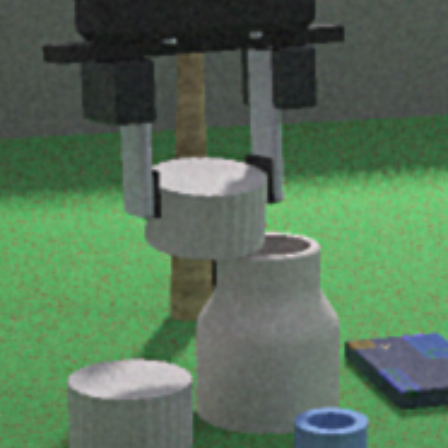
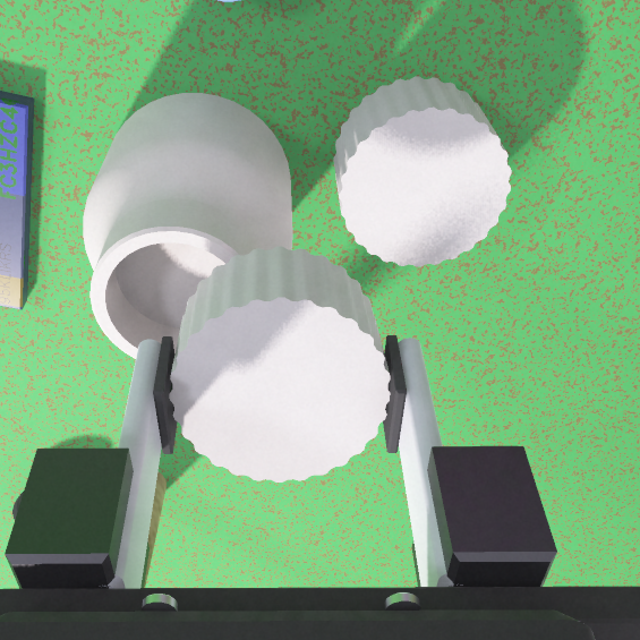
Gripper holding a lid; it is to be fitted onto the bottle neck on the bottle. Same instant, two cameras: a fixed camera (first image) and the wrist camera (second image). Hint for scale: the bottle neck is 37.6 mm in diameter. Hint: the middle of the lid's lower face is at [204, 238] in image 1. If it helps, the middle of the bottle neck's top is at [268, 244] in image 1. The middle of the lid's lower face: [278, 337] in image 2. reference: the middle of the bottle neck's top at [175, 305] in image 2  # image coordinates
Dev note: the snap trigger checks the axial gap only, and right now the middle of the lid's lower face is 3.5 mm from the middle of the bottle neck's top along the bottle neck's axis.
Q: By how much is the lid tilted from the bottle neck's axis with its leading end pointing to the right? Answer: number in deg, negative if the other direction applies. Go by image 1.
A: -2
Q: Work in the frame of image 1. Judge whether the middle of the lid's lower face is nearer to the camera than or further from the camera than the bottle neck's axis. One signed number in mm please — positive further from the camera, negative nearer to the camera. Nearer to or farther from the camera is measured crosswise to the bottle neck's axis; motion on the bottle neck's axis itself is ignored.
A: -5.1
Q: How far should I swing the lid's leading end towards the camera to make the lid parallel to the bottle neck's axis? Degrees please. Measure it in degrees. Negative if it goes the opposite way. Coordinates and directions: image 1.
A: 6
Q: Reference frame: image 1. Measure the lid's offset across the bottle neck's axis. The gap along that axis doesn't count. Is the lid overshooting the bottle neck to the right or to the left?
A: left
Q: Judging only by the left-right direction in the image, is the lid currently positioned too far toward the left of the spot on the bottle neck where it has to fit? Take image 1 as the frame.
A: Yes
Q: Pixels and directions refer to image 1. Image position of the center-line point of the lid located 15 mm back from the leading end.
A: [206, 199]
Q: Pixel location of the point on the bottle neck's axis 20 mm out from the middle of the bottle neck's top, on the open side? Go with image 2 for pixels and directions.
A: [165, 359]
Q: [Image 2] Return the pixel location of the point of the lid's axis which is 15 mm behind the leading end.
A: [279, 373]
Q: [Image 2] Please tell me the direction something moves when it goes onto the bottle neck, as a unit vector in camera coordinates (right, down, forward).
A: [0.00, -0.61, 0.79]
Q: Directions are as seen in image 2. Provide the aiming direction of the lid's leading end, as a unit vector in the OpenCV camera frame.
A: [-0.01, -0.52, 0.85]
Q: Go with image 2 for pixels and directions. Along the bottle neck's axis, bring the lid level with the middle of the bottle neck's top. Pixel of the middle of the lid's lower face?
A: [278, 328]
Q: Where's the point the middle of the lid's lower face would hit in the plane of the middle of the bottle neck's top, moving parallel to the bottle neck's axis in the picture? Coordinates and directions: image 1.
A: [204, 248]
